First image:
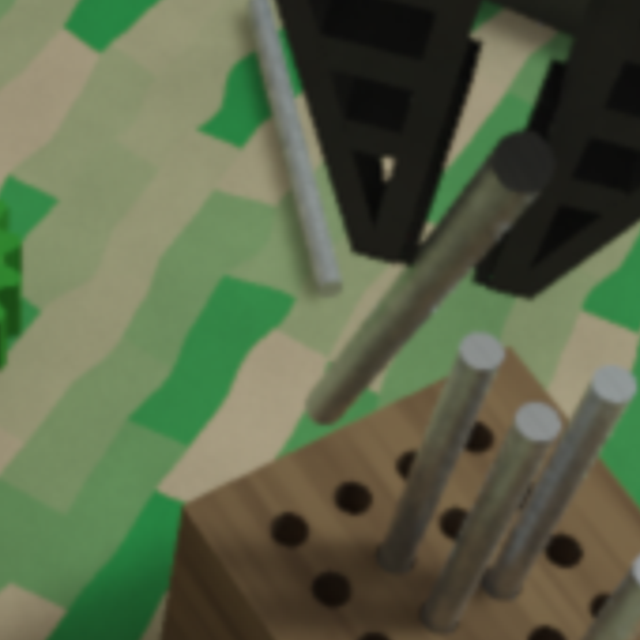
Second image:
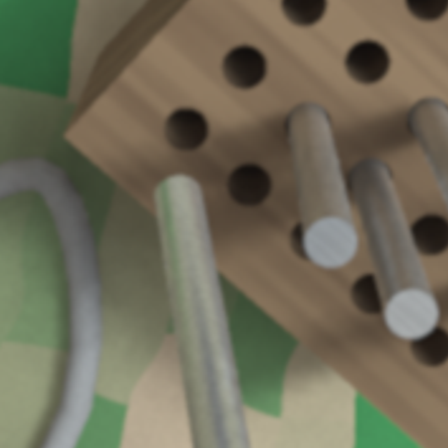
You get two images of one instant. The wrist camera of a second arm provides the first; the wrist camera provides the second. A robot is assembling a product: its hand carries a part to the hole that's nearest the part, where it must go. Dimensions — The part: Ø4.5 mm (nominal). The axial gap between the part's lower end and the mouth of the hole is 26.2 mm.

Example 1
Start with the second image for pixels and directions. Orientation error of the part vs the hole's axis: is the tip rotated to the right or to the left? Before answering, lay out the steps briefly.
Tip at (177, 195)
30 mm back along its center line: (216, 416)
If it were straight, that would be at (164, 308)
The difference has a component of 50.9 px to the right
At about 12.8 px/mm, that's 50.9 / 12.8 = 4.0 mm
Its tail end leans asin(4.0 / 30) = 8° that way, so its tip points to the left
Answer: Left
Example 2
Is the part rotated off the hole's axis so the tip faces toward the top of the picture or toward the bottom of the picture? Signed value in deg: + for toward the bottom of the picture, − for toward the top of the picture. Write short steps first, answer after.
Tip at (177, 195)
30 mm back along its center line: (216, 416)
If it were straight, that would be at (164, 308)
The difference has a component of 117.6 px toward the bottom of the picture
At about 11.92 px/mm, that's 117.6 / 11.92 = 9.9 mm
Its tail end leans asin(9.9 / 30) = 19° that way, so its tip points toward the top of the picture
Answer: -19
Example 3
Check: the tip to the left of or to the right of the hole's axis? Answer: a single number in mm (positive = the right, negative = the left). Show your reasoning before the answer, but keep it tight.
Tip at (177, 195), hole at (186, 129)
Gap along the axis ≈ 26.2 mm
Pushed straight in, it lands at (186, 127)
Its miss has a component of 0.3 px to the left
Scale that way ≈ 8.88 px/mm
Offset = 0.3 / 8.88 = 0.0 mm
Answer: 0.0
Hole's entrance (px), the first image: (289, 529)
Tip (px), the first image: (325, 405)
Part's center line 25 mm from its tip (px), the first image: (379, 338)
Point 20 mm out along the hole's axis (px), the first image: (315, 438)
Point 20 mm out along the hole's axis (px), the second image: (180, 178)
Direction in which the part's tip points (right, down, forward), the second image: [-0.13, -0.54, 0.83]
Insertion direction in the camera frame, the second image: [0.01, -0.24, 0.97]
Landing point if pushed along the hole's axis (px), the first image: (289, 528)
